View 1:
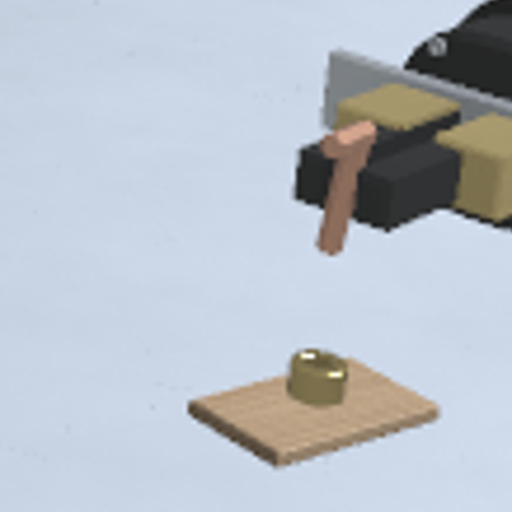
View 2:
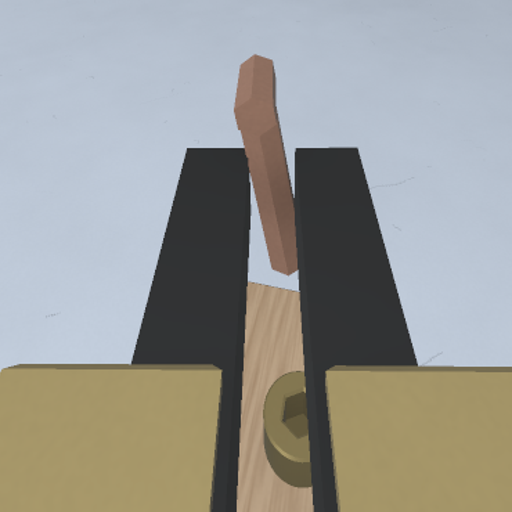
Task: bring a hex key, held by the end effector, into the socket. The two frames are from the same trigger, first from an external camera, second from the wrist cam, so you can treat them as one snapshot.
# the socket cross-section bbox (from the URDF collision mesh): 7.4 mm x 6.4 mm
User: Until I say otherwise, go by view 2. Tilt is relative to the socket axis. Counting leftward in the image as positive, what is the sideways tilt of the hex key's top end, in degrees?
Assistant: 9°
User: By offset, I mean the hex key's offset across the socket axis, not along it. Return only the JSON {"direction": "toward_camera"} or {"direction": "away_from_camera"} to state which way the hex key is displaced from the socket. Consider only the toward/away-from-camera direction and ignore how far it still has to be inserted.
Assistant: {"direction": "away_from_camera"}
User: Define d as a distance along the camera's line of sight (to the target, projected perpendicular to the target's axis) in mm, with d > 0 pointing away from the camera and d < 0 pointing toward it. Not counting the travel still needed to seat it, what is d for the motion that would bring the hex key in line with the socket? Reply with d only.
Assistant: -6
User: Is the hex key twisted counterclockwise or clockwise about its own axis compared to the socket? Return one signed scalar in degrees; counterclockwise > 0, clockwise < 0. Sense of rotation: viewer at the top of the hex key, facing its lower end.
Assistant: 12
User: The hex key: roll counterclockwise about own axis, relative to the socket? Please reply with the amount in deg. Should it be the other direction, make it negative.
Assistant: 12
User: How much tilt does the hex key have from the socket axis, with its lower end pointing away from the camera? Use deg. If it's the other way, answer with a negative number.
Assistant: -1
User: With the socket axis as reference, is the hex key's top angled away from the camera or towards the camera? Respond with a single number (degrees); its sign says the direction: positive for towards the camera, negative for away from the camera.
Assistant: -1
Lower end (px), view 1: [328, 249]
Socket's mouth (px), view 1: [319, 361]
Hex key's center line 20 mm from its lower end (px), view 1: [347, 177]
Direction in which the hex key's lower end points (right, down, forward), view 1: [-0.18, 0.91, 0.38]
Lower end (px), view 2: [288, 260]
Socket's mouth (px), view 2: [300, 411]
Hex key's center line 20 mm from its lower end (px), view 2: [269, 167]
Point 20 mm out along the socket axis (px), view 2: [303, 343]
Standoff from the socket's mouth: 32 mm
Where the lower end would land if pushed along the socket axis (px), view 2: [287, 375]
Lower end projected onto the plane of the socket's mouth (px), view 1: [313, 371]
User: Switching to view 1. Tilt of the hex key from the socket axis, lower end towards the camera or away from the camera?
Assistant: Away
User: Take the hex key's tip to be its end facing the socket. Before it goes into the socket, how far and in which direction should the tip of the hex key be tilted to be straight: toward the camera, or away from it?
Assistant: 7° toward the camera
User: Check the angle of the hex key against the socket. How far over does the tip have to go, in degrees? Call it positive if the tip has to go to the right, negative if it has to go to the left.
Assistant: +7°
